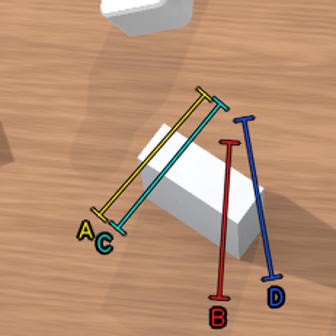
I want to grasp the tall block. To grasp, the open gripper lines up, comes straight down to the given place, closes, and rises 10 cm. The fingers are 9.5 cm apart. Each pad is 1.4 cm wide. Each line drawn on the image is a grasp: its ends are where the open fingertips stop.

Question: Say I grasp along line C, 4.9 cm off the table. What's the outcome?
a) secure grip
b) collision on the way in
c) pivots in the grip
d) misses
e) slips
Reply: a
